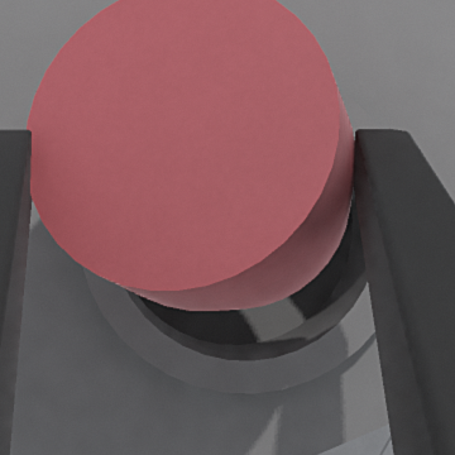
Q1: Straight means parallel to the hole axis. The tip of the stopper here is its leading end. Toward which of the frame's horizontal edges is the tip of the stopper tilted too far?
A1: Toward the bottom edge
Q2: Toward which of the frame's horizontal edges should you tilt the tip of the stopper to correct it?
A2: Toward the top edge
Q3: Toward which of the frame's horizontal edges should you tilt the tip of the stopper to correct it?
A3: Toward the top edge
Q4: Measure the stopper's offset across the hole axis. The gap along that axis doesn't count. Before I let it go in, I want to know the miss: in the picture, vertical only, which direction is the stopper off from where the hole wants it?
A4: Up
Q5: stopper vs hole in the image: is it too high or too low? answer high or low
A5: high
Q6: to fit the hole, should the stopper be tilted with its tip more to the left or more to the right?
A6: left
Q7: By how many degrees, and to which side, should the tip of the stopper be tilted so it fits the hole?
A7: 18° to the left
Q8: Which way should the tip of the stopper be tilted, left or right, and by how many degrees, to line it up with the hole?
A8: Left, 18 degrees
